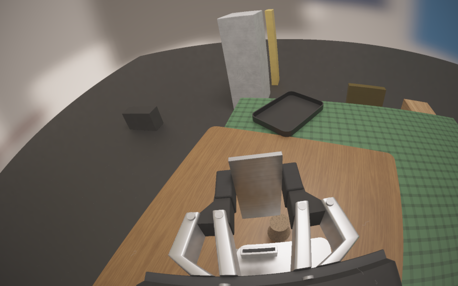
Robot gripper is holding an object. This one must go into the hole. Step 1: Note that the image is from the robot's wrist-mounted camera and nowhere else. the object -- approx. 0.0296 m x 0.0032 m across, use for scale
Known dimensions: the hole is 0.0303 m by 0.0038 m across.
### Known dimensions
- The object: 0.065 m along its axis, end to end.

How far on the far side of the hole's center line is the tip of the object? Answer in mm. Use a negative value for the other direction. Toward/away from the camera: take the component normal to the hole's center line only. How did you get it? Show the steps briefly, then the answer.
Tip at (261, 215), hole at (258, 250)
Gap along the axis ≈ 42.9 mm
Pushed straight in, it lands at (263, 236)
Its miss has a component of 12.9 px to the far side
Scale that way ≈ 0.96 px/mm
Offset = 12.9 / 0.96 = 13.4 mm
=> 13.4
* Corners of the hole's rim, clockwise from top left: (242, 249), (275, 247), (275, 250), (242, 252)
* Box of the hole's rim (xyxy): [242, 247, 275, 252]
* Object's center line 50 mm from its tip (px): (257, 174)
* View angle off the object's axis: 29°
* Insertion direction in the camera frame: [0.16, 0.76, 0.63]
